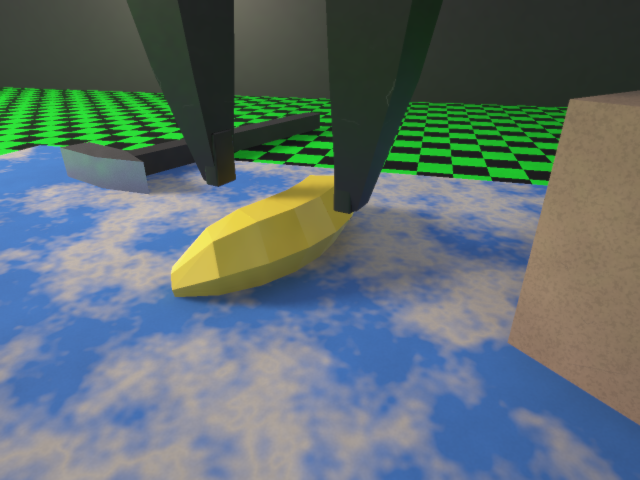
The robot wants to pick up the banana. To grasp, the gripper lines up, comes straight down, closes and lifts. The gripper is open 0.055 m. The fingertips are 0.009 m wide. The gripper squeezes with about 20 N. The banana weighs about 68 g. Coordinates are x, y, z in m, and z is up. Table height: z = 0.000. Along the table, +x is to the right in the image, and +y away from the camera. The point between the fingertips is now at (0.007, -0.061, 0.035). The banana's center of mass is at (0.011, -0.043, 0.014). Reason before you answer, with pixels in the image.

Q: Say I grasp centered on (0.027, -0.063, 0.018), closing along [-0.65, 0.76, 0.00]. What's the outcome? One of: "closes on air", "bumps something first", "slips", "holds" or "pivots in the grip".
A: Open fingertips: (289, 215) and (377, 257)
Their height above the table: 0.018 m
Way in: a finger hits the banana at (288, 190).
Answer: bumps something first
